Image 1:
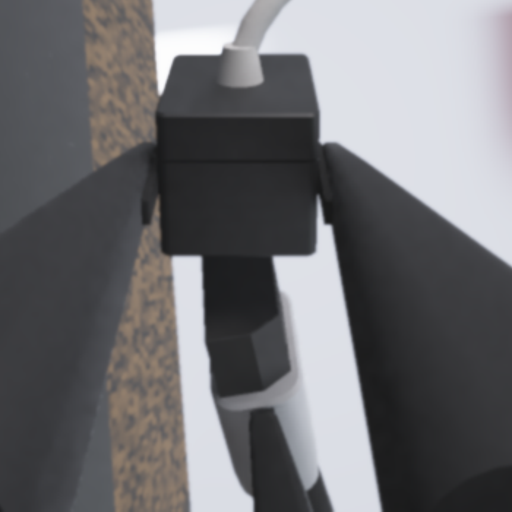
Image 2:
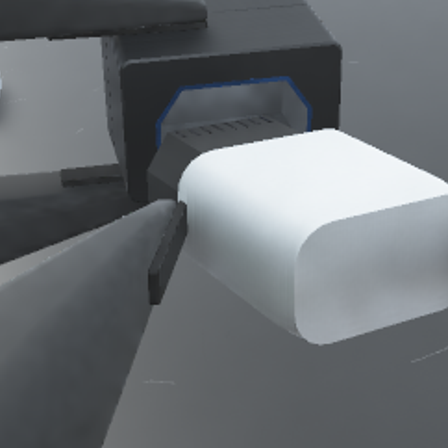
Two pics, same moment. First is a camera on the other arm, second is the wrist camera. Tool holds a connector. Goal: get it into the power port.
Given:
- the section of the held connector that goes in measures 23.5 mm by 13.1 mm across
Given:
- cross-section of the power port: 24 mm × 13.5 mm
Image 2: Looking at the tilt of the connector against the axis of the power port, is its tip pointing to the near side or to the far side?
Far side
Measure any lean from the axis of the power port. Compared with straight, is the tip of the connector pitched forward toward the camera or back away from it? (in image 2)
The tip is pitched back away from the camera.
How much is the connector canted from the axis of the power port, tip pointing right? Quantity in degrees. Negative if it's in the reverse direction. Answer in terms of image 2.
-18
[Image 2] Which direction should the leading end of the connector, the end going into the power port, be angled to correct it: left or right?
right
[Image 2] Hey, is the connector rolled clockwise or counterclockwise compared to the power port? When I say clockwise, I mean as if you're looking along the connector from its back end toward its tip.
Clockwise
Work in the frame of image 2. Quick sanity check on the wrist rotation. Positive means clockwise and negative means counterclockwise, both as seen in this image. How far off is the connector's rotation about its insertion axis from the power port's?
3°
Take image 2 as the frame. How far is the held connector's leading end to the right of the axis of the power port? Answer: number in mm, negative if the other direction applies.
-5
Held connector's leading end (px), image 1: (238, 285)
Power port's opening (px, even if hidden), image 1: (240, 211)
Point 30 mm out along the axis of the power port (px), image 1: (241, 356)
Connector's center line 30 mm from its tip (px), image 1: (264, 393)
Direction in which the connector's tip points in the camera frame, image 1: [-0.16, -0.78, -0.60]
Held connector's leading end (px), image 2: (218, 164)
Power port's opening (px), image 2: (235, 124)
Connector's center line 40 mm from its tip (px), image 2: (368, 255)
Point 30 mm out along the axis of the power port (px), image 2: (284, 220)
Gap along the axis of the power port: 12 mm
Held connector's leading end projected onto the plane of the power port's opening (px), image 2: (202, 129)
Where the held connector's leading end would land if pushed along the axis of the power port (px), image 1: (238, 224)
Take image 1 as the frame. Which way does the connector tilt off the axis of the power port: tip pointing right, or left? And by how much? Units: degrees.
Left, 9°
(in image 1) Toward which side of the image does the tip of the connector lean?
Left
